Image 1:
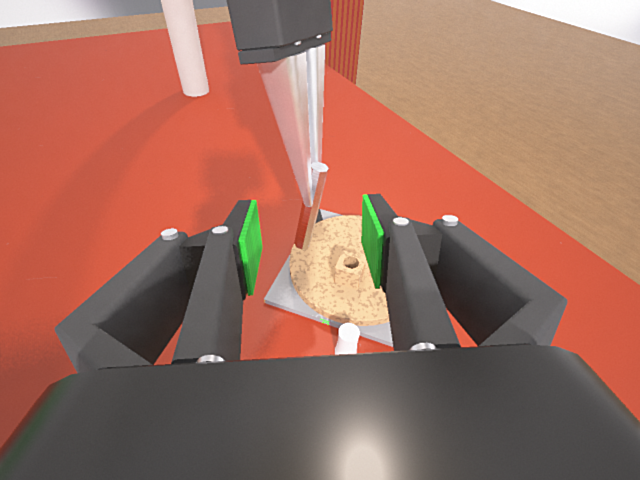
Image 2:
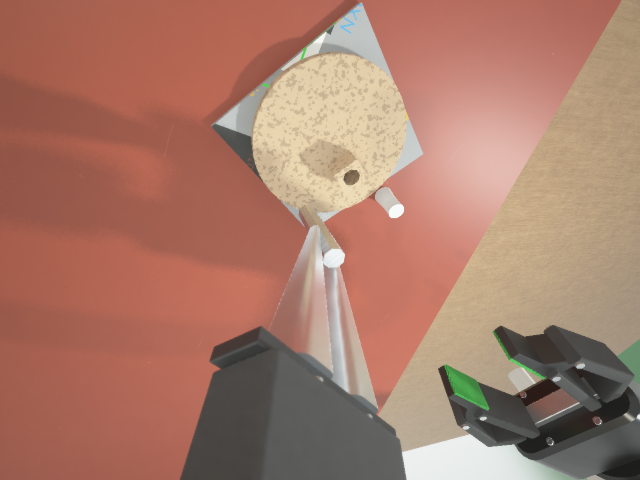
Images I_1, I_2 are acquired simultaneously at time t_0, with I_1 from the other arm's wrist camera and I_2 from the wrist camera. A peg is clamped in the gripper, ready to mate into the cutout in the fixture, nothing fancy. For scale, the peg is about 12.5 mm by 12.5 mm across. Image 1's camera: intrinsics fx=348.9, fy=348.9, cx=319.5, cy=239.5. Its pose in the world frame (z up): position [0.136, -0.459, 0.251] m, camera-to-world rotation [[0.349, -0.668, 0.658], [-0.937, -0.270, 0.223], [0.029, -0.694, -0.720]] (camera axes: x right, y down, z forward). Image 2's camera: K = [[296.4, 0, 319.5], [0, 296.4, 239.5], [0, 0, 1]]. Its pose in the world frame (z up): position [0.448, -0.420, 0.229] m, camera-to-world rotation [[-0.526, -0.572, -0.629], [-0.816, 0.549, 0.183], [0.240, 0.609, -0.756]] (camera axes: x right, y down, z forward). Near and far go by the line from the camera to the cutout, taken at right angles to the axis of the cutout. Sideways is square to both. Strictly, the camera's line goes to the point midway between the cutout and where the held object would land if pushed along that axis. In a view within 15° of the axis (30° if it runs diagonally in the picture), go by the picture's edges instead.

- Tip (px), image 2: (306, 212)
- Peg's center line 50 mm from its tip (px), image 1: (313, 194)
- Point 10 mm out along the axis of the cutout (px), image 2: (355, 183)
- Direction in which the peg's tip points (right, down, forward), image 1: [-0.20, 0.75, 0.63]
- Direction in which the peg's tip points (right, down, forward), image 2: [-0.25, -0.44, 0.86]
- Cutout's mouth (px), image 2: (351, 177)

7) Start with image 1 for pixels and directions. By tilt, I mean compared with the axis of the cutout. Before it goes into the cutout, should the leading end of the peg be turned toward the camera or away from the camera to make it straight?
away

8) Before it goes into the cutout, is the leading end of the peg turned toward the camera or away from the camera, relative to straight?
toward
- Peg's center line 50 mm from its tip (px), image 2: (323, 240)
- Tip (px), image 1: (301, 244)
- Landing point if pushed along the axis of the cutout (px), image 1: (302, 247)
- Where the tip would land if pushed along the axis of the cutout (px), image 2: (305, 209)

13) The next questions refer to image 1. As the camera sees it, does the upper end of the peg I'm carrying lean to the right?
Yes

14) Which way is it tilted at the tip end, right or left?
left

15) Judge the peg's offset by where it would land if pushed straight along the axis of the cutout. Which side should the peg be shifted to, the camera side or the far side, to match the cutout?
The camera side, 12.9 mm.

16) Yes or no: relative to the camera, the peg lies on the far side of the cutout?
Yes
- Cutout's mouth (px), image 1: (351, 262)

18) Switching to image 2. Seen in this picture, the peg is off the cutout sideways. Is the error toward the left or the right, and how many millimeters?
Toward the left, 43.2 mm

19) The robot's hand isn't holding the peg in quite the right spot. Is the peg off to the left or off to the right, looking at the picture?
It's off to the left.
